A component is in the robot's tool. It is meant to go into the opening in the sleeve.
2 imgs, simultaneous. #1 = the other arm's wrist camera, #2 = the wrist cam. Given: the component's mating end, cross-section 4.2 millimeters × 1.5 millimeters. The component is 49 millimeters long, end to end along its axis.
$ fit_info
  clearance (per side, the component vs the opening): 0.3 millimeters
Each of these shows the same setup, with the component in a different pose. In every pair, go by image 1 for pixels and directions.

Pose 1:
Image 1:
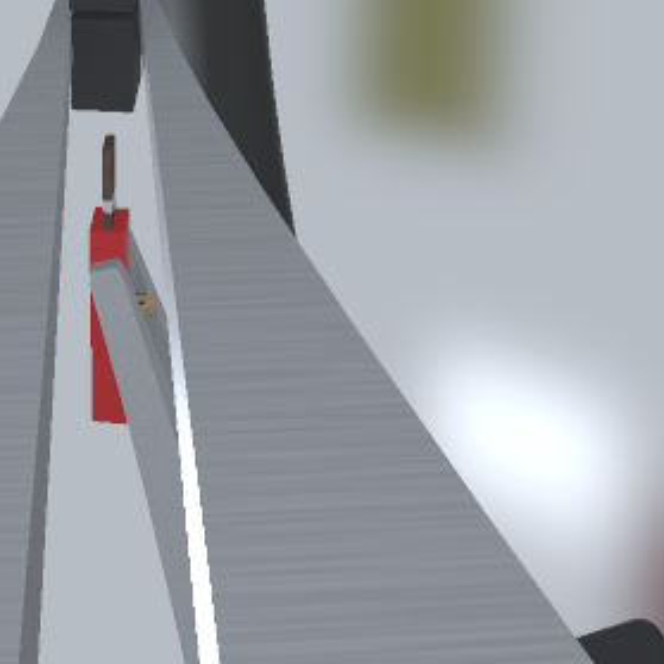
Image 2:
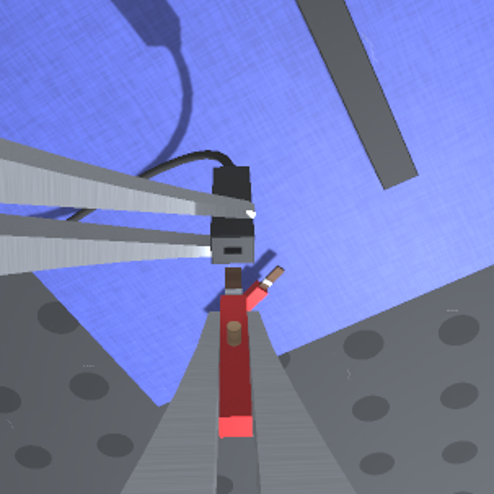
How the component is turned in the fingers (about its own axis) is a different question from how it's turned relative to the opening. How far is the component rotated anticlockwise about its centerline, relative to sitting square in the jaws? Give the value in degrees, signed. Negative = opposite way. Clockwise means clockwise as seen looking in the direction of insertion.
0
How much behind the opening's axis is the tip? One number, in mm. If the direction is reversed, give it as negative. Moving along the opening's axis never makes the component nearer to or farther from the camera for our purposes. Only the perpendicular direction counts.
0
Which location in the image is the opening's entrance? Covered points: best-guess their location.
(108, 92)
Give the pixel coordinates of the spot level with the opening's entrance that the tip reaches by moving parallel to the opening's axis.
(108, 92)
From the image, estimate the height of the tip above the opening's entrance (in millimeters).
8 mm

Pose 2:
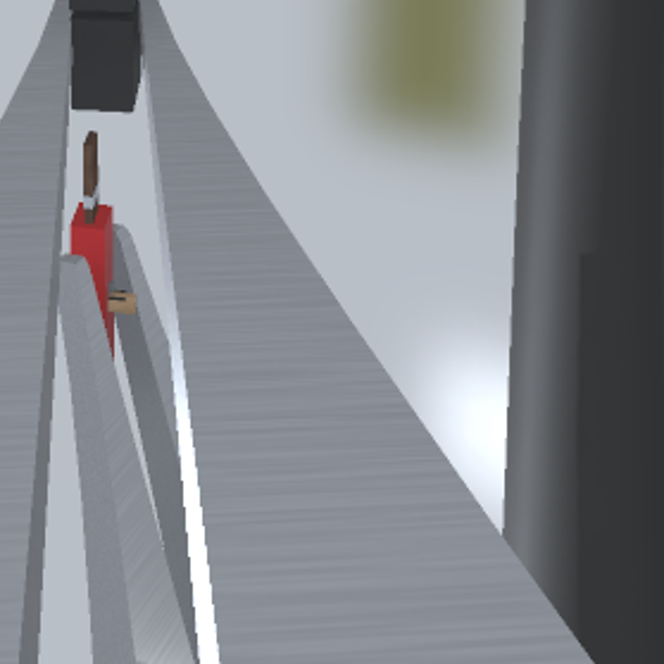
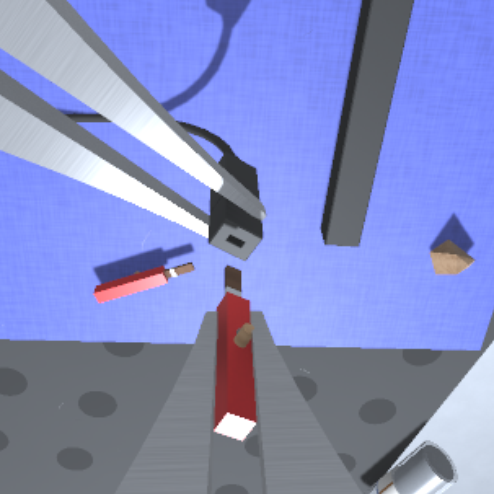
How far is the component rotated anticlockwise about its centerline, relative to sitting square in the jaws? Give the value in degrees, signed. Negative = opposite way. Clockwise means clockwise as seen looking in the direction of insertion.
-29
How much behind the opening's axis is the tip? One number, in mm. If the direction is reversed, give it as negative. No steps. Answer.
+1
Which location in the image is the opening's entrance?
(108, 92)
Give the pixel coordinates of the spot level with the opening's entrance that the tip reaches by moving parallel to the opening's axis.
(89, 89)
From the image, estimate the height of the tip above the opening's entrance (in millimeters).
8 mm

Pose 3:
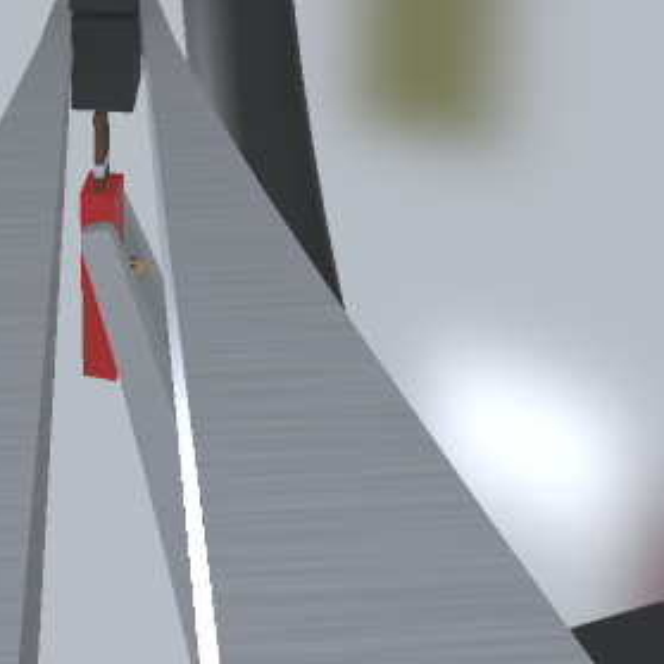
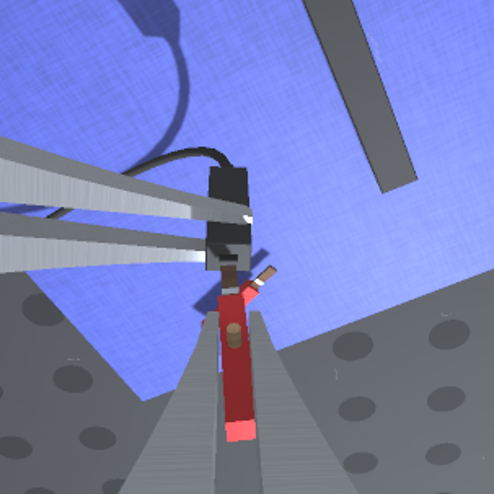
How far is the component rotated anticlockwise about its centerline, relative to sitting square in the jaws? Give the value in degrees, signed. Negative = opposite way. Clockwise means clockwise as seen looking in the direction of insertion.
+3
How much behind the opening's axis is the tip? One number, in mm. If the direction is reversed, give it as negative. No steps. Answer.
0
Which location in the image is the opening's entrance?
(108, 92)
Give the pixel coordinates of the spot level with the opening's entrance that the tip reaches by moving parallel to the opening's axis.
(100, 92)
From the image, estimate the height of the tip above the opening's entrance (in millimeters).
3 mm

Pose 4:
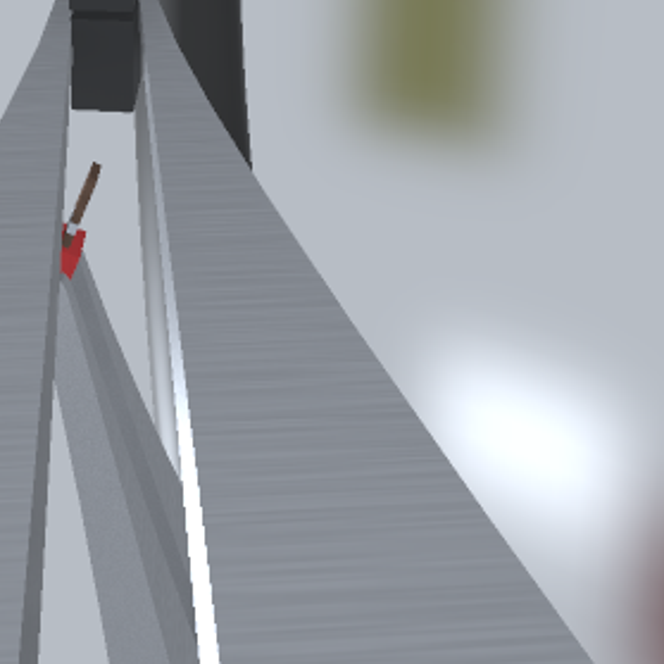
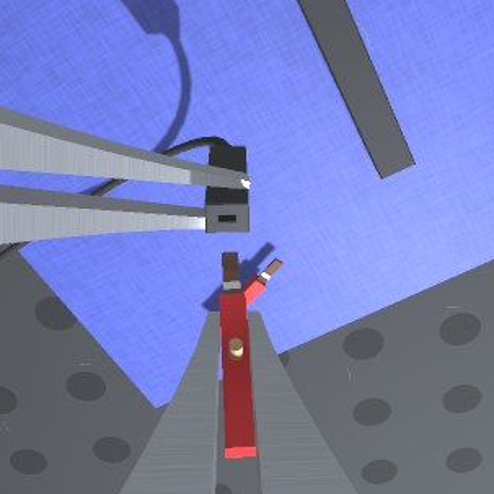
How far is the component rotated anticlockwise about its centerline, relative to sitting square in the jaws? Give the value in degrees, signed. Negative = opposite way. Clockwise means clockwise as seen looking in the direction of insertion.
0
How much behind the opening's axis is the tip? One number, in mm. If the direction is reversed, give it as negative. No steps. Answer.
+1
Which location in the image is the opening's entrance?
(108, 92)
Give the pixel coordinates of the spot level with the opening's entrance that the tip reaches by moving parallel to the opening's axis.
(94, 89)
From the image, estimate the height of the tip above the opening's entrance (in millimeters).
14 mm
